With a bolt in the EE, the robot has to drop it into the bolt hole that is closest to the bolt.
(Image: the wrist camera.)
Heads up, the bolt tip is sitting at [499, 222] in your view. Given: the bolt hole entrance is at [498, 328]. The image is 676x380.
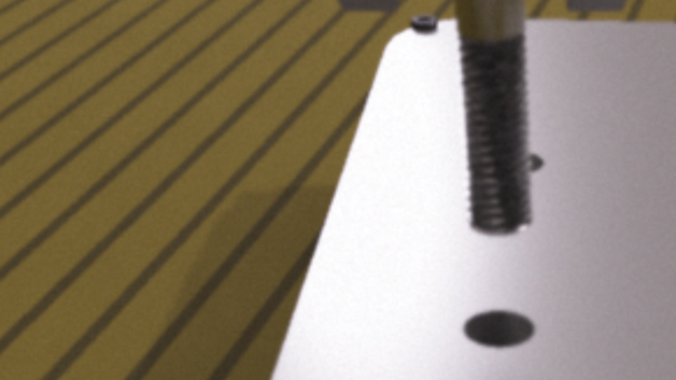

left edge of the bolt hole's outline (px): [462, 328]
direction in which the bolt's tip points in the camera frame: [0.05, 0.91, 0.40]
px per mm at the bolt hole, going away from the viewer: 4.4
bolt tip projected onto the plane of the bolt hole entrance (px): [499, 314]
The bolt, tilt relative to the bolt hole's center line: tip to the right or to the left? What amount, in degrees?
3 degrees right
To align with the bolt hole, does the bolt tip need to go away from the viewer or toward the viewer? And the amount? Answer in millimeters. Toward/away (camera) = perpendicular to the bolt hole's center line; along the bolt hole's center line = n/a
3 mm toward
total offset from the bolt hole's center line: 3 mm
